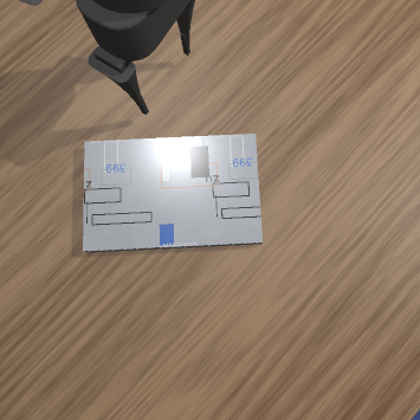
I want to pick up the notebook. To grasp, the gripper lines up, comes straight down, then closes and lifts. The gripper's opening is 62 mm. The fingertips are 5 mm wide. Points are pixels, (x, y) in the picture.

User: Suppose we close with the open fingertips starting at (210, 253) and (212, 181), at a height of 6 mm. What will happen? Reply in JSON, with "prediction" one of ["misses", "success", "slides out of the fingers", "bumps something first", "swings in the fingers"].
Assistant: {"prediction": "bumps something first"}
